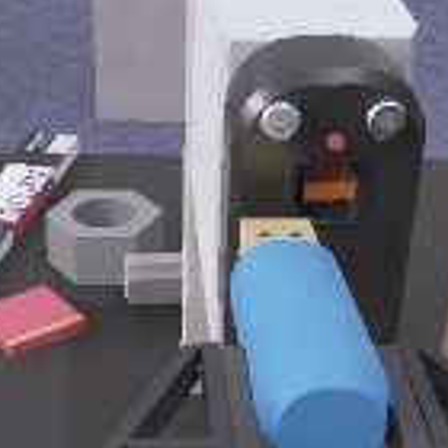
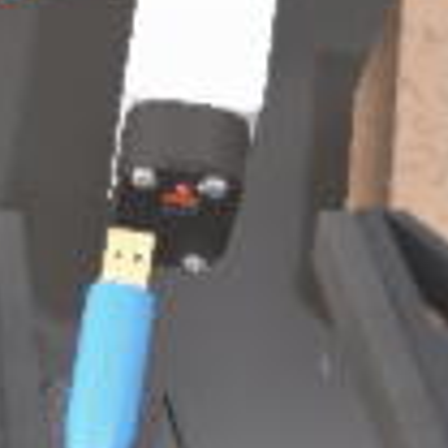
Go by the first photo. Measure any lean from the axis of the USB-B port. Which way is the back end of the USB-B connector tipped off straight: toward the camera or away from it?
The back end is tipped toward the camera.

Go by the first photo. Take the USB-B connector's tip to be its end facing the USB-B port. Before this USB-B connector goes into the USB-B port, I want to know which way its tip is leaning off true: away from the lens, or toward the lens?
Away from the lens

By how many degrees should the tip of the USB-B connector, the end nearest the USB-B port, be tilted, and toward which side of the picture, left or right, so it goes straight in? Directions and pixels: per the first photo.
2° to the right

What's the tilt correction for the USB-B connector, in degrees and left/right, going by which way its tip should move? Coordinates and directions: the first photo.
2° right

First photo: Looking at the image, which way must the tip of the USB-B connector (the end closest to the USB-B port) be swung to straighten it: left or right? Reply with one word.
right

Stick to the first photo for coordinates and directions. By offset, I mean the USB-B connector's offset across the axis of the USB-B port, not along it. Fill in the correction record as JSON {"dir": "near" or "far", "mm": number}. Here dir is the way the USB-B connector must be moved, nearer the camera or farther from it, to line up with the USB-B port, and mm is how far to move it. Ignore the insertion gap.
{"dir": "near", "mm": 0.8}

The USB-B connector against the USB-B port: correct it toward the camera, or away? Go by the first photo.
toward the camera

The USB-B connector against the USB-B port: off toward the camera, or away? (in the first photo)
away

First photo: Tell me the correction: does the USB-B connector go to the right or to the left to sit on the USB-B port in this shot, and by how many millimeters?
To the right, 8.4 millimeters
